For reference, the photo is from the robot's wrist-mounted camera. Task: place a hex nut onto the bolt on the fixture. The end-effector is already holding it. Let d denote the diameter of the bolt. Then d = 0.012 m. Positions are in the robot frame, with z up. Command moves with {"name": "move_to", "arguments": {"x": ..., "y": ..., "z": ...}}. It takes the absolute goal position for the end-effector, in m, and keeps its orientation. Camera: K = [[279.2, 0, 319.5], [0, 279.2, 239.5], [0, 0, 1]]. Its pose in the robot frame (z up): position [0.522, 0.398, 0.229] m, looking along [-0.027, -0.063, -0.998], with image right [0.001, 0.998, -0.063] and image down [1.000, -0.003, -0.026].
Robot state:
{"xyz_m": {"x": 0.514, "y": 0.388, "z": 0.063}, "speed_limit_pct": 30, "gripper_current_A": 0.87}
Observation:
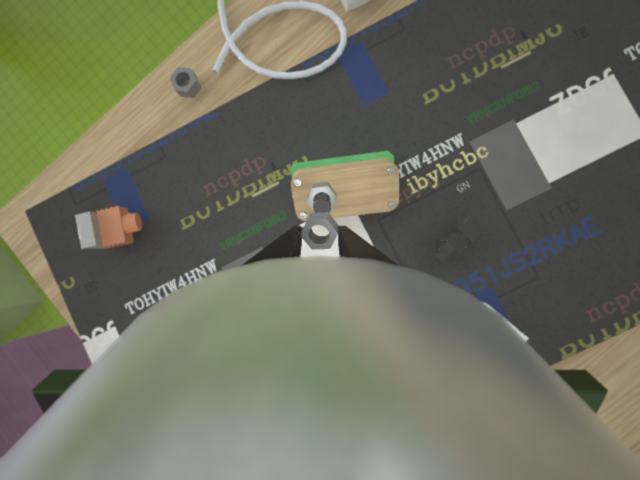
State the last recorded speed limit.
30%
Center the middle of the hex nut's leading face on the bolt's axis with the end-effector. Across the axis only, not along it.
{"name": "move_to", "arguments": {"x": 0.509, "y": 0.389, "z": 0.066}}
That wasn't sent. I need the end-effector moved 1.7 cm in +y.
{"name": "move_to", "arguments": {"x": 0.514, "y": 0.405, "z": 0.063}}
